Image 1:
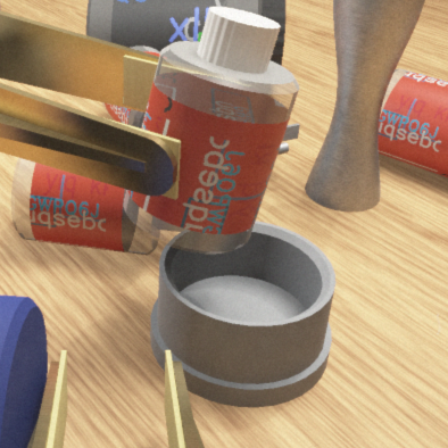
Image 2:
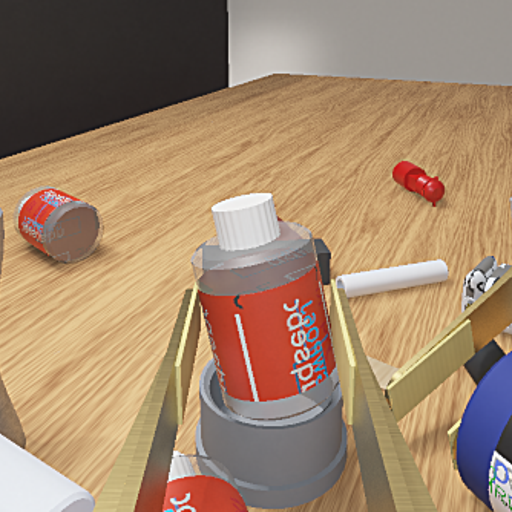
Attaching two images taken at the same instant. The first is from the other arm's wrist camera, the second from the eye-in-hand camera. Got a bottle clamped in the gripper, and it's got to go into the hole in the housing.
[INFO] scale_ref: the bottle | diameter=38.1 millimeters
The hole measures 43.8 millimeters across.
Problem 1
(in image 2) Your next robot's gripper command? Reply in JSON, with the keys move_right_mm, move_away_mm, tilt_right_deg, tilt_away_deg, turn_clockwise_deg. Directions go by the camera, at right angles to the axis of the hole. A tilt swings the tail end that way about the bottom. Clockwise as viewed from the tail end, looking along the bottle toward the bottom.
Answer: {"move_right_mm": -3.8, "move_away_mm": 19.0, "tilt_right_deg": 12, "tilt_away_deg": -7, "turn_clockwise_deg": 0}
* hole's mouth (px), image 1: [246, 267]
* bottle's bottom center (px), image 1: [185, 223]
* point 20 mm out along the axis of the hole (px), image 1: [252, 209]
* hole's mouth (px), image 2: [271, 378]
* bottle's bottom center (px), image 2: [282, 388]
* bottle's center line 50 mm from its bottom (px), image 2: [249, 238]
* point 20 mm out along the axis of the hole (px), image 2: [271, 328]
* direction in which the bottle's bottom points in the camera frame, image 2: [0.21, 0.97, 0.12]
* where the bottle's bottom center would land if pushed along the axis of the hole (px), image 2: [282, 415]
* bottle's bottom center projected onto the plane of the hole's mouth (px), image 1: [183, 251]
